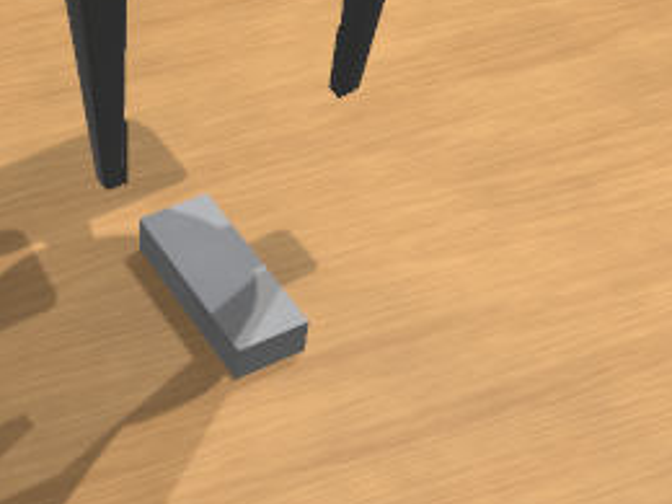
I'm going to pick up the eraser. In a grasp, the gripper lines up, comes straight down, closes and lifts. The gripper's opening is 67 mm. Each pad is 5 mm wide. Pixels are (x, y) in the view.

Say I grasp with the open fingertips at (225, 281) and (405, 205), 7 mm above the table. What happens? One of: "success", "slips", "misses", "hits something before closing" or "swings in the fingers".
hits something before closing
